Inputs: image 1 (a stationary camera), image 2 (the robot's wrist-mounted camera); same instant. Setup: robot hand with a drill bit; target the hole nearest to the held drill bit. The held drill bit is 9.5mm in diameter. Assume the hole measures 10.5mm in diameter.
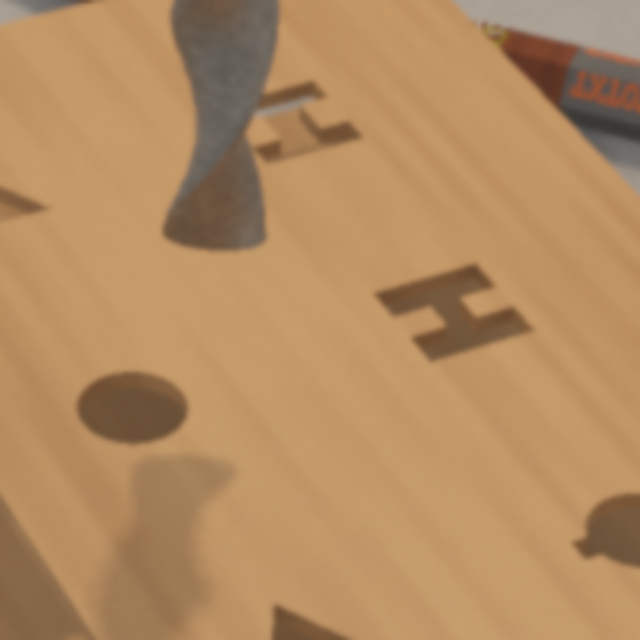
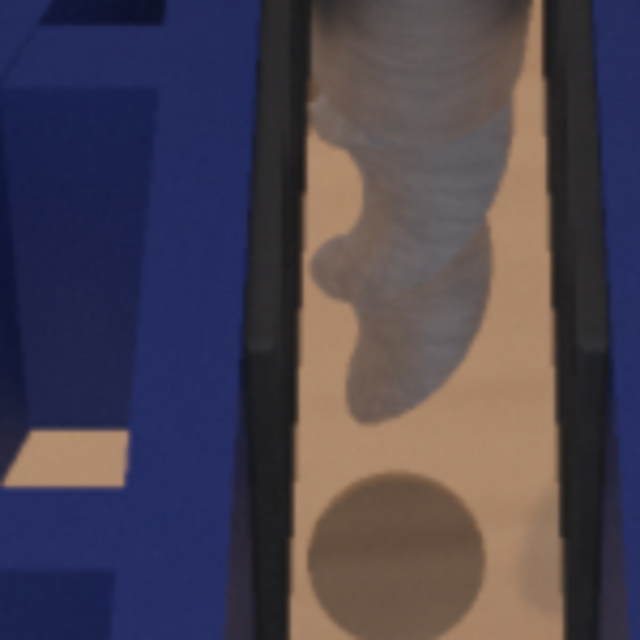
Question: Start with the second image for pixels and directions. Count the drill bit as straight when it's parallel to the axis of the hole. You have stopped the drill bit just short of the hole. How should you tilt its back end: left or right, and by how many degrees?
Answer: Left, 2°
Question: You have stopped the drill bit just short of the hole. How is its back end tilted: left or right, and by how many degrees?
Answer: Right, 2°
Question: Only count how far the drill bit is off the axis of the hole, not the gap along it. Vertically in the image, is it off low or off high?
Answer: High
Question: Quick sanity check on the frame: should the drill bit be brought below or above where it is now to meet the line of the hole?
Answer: Below
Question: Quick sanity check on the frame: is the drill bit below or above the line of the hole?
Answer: Above
